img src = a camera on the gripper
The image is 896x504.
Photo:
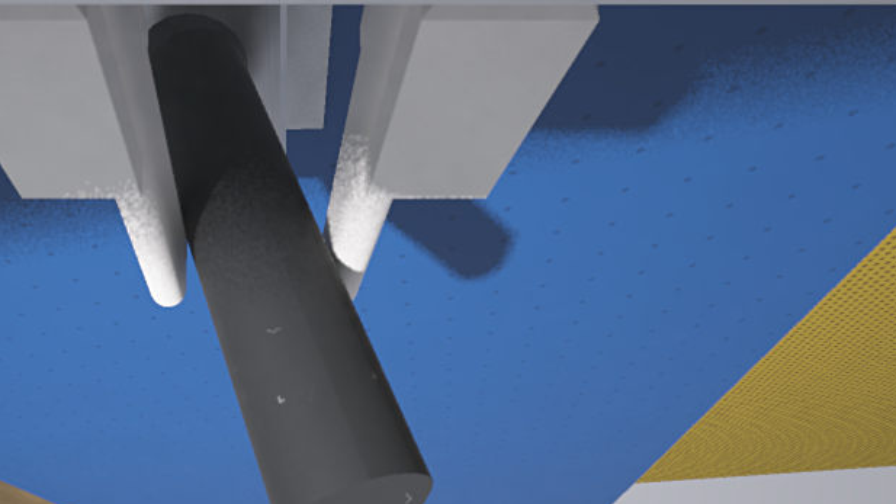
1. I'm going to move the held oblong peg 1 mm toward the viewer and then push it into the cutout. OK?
No. Tilt the held oblong peg's back end 15° to the left and 10° away from the viewer, pivoting on its tip. Roll it 2° anticlockwise, as seen from its back end. Then make that move, and slide it straight in.
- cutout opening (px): (195, 78)
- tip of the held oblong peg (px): (196, 96)
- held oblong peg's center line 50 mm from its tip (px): (246, 228)
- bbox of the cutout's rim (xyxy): [138, 13, 248, 132]
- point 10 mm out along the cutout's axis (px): (194, 107)
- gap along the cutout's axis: 5 mm
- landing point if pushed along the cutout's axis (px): (196, 83)
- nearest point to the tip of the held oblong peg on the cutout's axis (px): (194, 92)
